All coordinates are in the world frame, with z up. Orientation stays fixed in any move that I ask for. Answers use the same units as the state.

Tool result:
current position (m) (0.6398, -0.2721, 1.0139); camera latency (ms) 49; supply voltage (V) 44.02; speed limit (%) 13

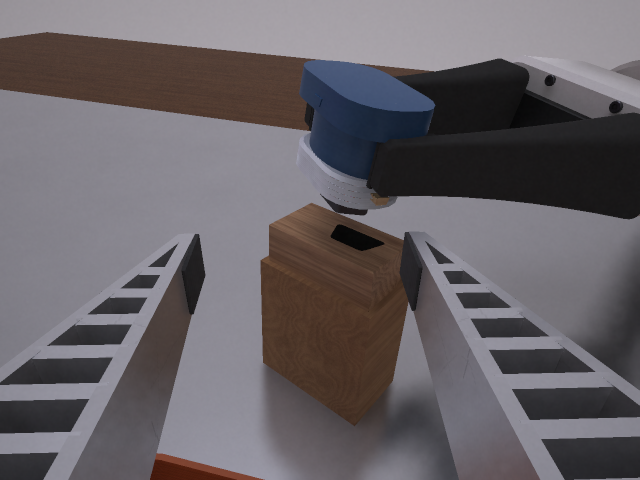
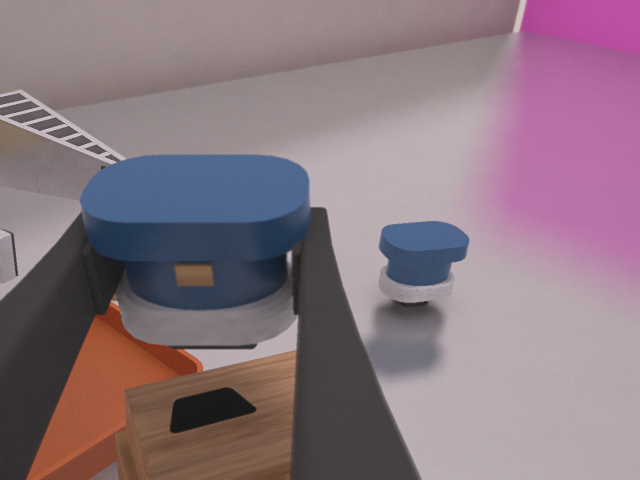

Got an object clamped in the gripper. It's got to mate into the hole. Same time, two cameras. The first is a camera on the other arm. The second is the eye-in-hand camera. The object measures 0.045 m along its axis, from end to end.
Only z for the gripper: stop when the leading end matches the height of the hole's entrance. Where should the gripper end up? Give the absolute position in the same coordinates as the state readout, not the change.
(0.6398, -0.2721, 0.9958)
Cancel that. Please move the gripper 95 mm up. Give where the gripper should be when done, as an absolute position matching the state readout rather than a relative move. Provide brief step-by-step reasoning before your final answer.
Now at (0.6398, -0.2721, 1.0139)
Move by (0.0000, 0.0000, 0.0950)
x: 0.6398 + 0.0000 = 0.6398
y: -0.2721 + 0.0000 = -0.2721
z: 1.0139 + 0.0950 = 1.1089
=> (0.6398, -0.2721, 1.1089)
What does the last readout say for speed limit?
13%
